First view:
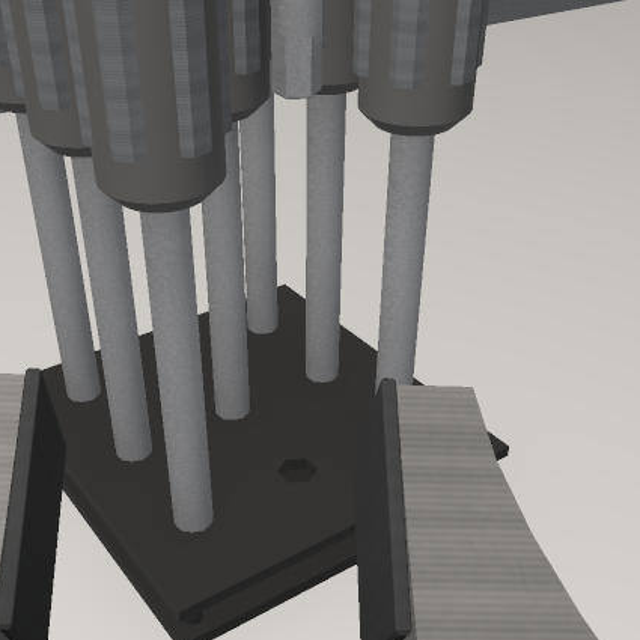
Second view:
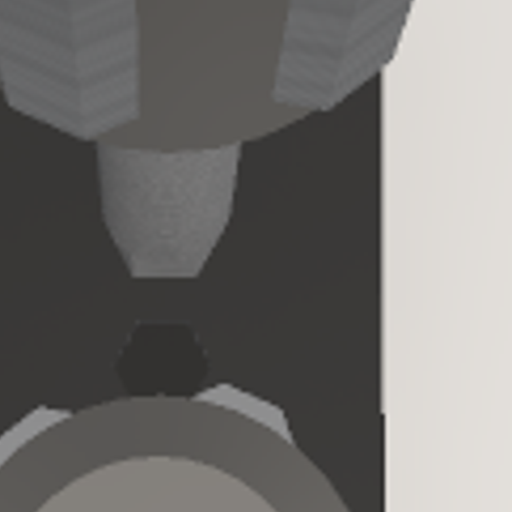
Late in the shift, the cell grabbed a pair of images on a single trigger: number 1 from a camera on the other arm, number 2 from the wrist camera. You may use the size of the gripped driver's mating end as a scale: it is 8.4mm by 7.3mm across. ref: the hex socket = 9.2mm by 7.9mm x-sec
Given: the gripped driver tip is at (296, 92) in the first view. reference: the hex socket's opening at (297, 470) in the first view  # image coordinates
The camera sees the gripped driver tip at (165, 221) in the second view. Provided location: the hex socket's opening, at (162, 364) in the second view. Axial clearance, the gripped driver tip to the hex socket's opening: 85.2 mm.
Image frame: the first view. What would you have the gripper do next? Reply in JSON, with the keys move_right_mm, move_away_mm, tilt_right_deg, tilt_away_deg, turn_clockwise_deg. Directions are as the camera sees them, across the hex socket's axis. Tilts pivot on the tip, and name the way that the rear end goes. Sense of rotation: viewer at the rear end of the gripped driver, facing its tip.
{"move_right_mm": 0.0, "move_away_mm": 0.0, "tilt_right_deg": 0, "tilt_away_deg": 0, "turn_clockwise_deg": 0}
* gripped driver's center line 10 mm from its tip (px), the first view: (296, 31)
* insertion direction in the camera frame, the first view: [0.02, 0.80, 0.61]
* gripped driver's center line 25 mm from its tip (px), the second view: (167, 154)
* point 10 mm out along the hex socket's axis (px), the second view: (162, 351)
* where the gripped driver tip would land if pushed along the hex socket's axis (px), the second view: (162, 364)
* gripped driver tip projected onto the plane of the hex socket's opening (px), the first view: (297, 470)
